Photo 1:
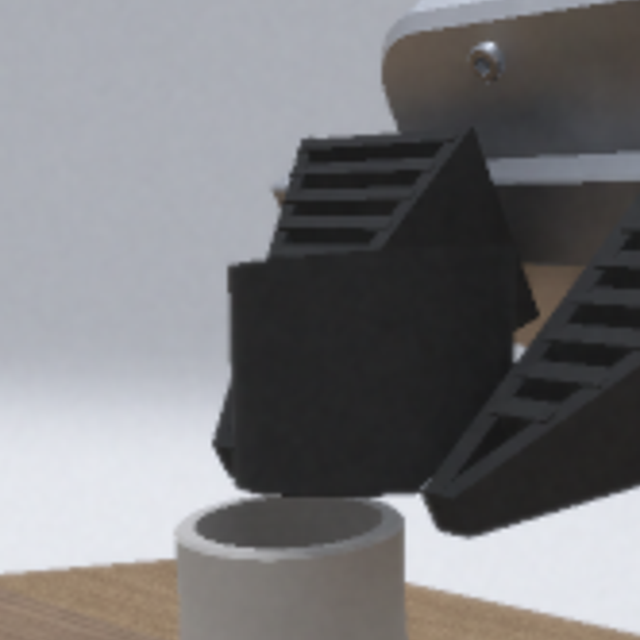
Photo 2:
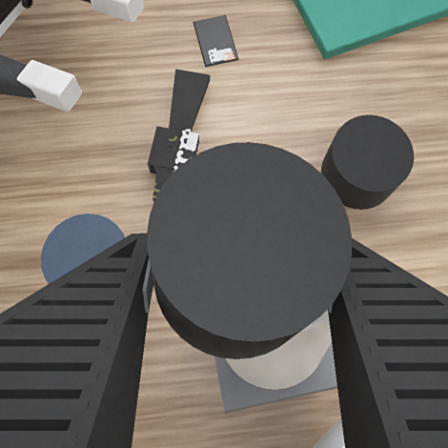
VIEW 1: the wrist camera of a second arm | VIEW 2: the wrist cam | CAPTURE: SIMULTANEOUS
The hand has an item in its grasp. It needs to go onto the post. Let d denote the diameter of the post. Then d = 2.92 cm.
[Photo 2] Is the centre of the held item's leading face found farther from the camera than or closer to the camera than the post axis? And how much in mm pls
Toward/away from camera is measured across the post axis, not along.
closer, 5.4 mm
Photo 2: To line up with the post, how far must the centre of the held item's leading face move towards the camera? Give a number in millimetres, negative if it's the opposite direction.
-5.4
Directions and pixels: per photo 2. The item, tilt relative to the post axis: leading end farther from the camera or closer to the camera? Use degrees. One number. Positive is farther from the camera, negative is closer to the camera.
5
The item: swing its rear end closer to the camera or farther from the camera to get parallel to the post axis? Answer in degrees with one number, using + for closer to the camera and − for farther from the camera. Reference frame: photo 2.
-5
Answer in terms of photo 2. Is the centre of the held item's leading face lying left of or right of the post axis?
left
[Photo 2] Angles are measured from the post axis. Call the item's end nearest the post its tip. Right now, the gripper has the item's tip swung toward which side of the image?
Left
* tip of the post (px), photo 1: (287, 520)
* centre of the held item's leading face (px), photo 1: (369, 481)
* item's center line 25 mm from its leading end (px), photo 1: (369, 267)
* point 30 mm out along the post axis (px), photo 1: (278, 279)
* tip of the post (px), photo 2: (285, 263)
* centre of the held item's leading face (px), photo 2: (235, 273)
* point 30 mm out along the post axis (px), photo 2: (297, 199)
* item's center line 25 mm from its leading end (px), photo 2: (250, 236)
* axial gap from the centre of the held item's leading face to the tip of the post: 6.0 mm
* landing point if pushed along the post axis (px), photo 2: (236, 283)
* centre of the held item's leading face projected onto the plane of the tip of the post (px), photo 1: (370, 528)
